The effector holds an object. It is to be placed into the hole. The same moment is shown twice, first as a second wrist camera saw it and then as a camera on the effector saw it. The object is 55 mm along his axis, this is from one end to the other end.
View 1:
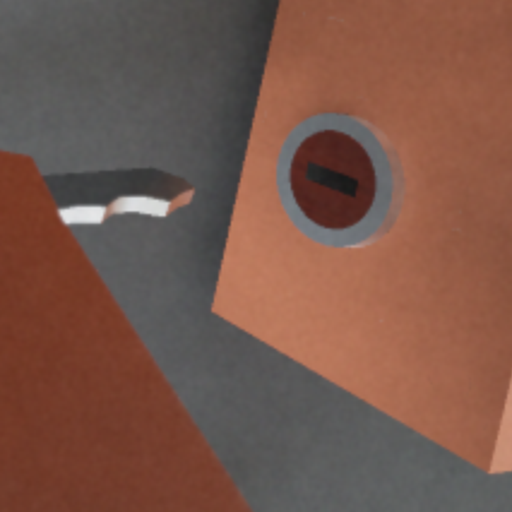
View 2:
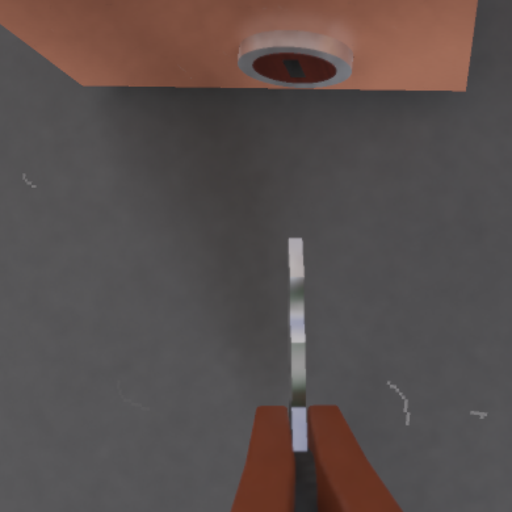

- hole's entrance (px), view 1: (331, 179)
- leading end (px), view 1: (186, 190)
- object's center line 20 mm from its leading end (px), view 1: (63, 200)
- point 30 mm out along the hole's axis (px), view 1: (178, 167)
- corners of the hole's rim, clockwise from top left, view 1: (308, 161), (359, 179), (355, 198), (304, 178)
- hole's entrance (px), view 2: (294, 68)
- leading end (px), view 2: (294, 239)
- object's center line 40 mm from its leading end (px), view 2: (299, 494)
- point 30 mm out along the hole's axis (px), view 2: (276, 250)
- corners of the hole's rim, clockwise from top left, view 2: (281, 59), (297, 59), (306, 77), (291, 77)
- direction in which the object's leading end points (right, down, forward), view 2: [-0.01, -1.00, 0.08]
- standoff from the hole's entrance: 28.0 mm
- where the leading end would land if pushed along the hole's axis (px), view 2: (311, 68)
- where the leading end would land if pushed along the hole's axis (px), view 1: (328, 199)
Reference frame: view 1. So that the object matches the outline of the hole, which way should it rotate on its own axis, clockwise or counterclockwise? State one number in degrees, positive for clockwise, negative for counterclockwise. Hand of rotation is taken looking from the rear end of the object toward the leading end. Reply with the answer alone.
-15
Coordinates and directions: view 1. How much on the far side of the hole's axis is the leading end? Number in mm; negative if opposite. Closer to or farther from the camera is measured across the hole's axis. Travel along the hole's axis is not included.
0.5
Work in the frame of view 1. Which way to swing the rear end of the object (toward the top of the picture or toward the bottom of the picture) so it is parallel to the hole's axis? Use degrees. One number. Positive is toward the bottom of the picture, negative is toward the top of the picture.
-6
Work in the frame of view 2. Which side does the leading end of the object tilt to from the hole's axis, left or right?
left
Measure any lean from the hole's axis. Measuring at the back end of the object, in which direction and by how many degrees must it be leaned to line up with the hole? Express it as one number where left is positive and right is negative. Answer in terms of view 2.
+6°
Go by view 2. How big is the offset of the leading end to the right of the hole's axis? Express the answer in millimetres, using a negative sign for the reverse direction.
2.7
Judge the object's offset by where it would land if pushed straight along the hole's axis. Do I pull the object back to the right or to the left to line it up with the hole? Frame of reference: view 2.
left
